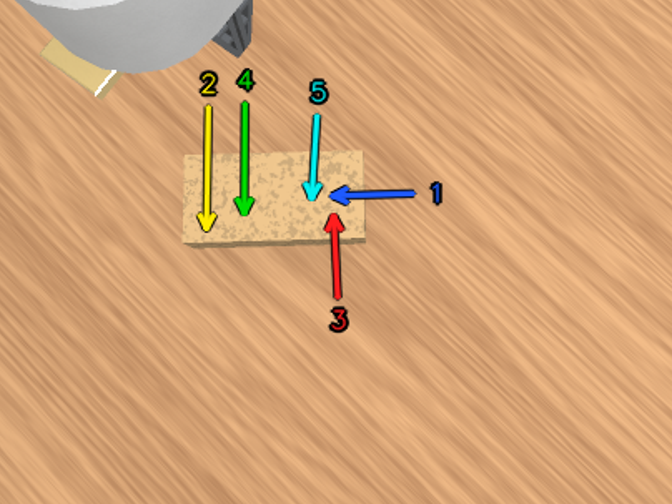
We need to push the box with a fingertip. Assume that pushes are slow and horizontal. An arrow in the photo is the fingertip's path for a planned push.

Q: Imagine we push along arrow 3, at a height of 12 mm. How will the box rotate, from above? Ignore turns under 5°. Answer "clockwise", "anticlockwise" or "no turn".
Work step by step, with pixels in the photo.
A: The push goes from (337, 297) to (333, 216).
In the photo, it goes mostly up.
The center of mass is at (276, 200).
The push's line passes right of the center of mass.
Pushing up, right of the center of mass, turns it counterclockwise.
Answer: anticlockwise
